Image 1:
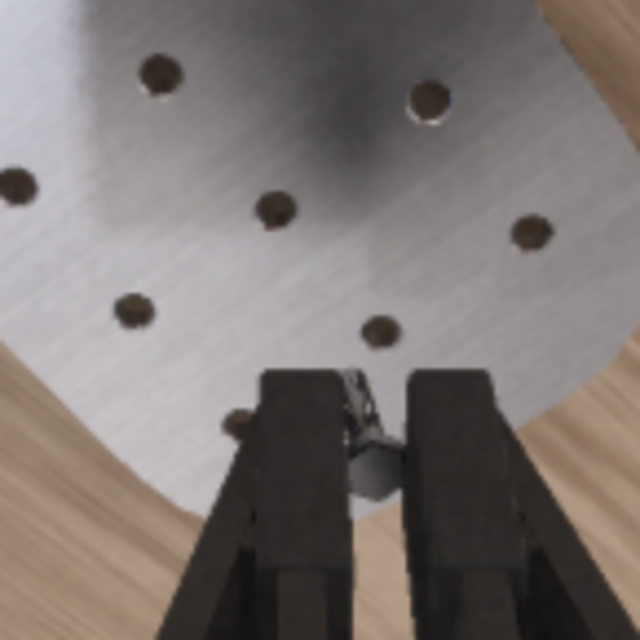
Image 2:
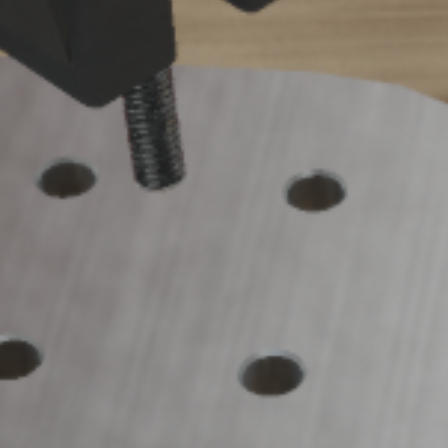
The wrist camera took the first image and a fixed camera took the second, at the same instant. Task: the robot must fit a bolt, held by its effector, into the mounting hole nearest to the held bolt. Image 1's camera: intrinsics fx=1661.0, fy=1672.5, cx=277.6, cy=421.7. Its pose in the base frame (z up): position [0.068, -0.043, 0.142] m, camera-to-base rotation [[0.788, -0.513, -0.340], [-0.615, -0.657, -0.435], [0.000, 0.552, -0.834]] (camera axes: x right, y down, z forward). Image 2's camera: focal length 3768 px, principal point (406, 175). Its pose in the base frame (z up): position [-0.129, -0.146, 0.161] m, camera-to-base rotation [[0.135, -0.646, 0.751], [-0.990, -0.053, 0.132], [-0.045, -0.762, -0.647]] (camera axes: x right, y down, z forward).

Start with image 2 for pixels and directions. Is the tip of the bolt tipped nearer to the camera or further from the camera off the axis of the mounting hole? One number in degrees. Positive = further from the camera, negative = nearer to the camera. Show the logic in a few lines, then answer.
If it were straight, the bolt would be seen about 50° from end-on
It's seen about 59° from end-on
Its tail end leans 59 - 50 = 9° further from the camera, so its tip points nearer to the camera
Answer: -9

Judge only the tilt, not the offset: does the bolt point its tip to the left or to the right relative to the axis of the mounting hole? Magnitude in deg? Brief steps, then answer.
Tip at (160, 179)
10 mm back along its center line: (138, 24)
If it were straight, that would be at (144, 39)
The difference has a component of 5.1 px to the left
At about 18.34 px/mm, that's 5.1 / 18.34 = 0.3 mm
Its tail end leans asin(0.3 / 10) = 2° that way, so its tip points to the right
Answer: right, 2 degrees

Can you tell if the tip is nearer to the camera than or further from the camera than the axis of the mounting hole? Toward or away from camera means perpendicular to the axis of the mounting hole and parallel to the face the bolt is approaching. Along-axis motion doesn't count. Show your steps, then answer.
Image 2: tip at (160, 179), mounting hole at (272, 372)
Image 1: tip at (351, 382), mounting hole at (381, 334)
Let g be the gap along the axis, d the offset away from image 2's camera, and s the offset to the right in image 2
s ≈ -5.2 mm
In image 2 it looks 11.4 mm out along the axis: 0.73 g + 0.68 d + 0.01 s = 11.4
In image 1 it looks 3.7 mm out along the axis: 0.51 g - 0.61 d + 0.61 s = 3.7
Solving: g = 14.7 mm, d = 1.0 mm
Answer: further
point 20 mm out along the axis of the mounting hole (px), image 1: (394, 459)
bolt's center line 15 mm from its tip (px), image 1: (374, 464)
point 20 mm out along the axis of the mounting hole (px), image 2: (247, 108)
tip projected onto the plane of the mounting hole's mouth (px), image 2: (182, 370)
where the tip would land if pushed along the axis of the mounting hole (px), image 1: (345, 295)
